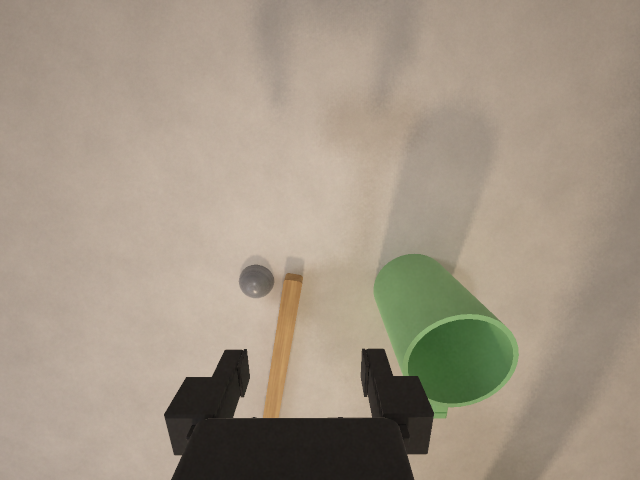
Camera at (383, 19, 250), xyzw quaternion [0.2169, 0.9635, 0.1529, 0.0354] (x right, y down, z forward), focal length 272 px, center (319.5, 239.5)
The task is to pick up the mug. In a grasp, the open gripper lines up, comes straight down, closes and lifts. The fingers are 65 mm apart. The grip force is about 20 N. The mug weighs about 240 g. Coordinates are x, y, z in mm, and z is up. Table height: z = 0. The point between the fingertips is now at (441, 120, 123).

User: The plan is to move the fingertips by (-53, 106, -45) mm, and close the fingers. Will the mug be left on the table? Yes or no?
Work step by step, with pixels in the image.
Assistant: Open fingertips: (383, 395) and (462, 394)
Their height above the table: 78 mm
Way in: clear.
The fingers overlap it by 15 mm from their tips.
Width at the pads: 13 mm
Once gripped, the pads press on it head-on.
Weight: about 240 g
Center of mass: (426, 319), 51 mm horizontally from the middle of where it's gripped
The pads can hold that.
Answer: No

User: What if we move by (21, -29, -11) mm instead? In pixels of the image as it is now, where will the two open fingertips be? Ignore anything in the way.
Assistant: (199, 326) and (307, 325)

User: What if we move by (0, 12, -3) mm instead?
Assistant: (259, 373) and (367, 372)
